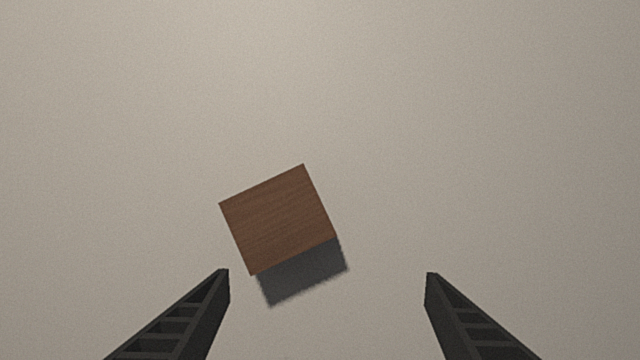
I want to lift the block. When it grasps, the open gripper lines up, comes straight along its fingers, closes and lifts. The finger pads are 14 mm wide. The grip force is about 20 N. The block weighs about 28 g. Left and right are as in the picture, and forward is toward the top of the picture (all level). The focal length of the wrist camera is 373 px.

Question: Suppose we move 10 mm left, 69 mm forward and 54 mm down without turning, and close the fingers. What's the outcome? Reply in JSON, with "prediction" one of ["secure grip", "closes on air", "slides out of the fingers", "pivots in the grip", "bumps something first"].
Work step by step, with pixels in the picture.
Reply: Open fingertips: [240, 133] and [376, 134]
Their height above the table: 14 mm
Way in: clear.
Between the pads: nothing. They close 6 mm to the side of it.
Answer: {"prediction": "closes on air"}

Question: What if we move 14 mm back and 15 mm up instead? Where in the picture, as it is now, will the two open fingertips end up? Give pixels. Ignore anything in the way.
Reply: [217, 337] and [437, 342]

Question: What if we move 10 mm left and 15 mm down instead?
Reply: [214, 278] and [389, 281]

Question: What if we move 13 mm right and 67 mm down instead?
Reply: [286, 262] and [418, 264]

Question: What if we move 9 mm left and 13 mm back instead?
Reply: [205, 321] and [402, 325]
